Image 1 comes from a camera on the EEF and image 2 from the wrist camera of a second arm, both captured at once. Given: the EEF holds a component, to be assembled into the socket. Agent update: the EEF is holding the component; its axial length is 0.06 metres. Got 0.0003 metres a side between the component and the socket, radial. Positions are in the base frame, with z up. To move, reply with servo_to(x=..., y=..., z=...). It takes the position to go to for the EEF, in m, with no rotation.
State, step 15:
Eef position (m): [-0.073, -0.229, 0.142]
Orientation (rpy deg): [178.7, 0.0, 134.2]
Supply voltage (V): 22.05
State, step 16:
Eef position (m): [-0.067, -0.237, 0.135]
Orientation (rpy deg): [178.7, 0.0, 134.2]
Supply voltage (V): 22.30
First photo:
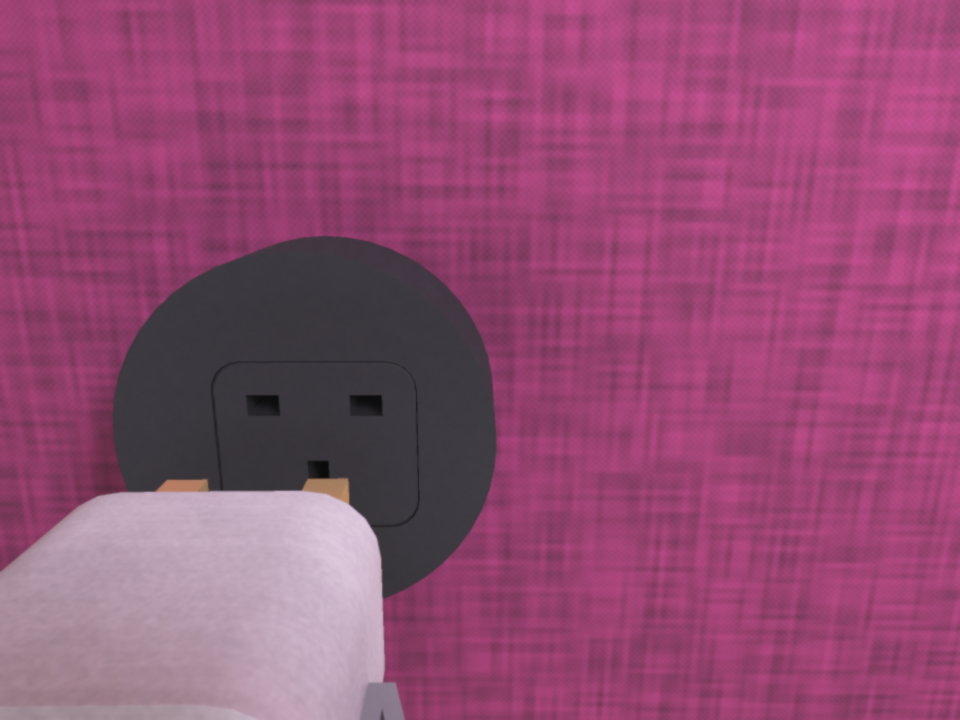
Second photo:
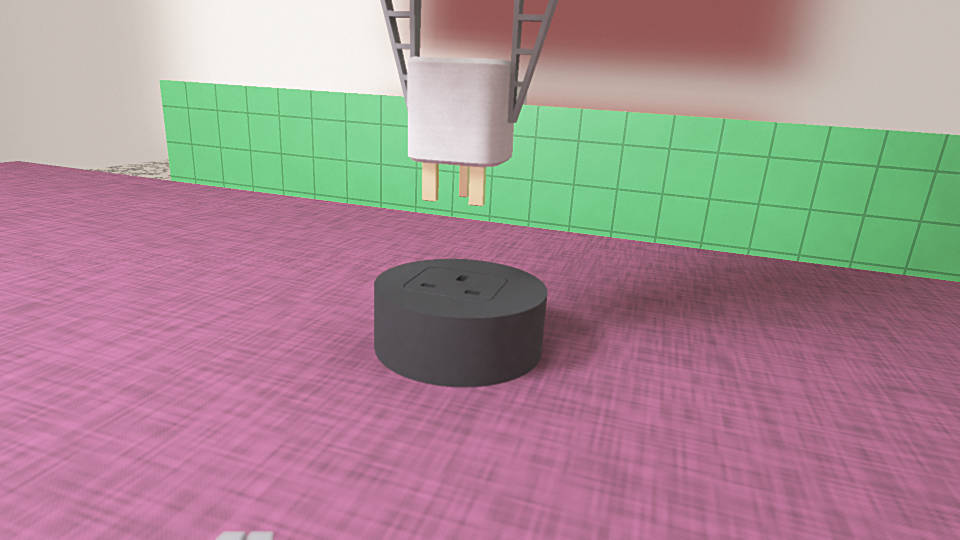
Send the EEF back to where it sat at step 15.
servo_to(x=-0.073, y=-0.229, z=0.142)

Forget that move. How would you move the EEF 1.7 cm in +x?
servo_to(x=-0.050, y=-0.237, z=0.135)
